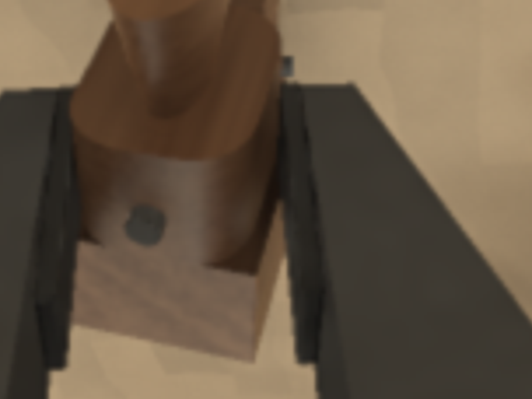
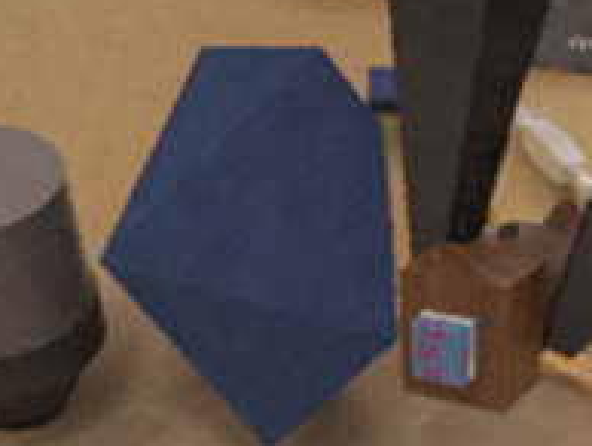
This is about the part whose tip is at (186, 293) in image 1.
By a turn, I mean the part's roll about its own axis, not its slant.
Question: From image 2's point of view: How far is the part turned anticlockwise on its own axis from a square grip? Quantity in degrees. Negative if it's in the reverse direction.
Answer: 16

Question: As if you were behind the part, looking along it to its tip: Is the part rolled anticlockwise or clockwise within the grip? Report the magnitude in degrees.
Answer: clockwise, 16°

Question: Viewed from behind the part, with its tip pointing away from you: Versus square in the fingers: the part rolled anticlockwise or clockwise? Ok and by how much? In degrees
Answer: clockwise, 16°

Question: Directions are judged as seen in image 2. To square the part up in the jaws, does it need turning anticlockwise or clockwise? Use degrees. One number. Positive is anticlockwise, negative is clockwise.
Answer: -16
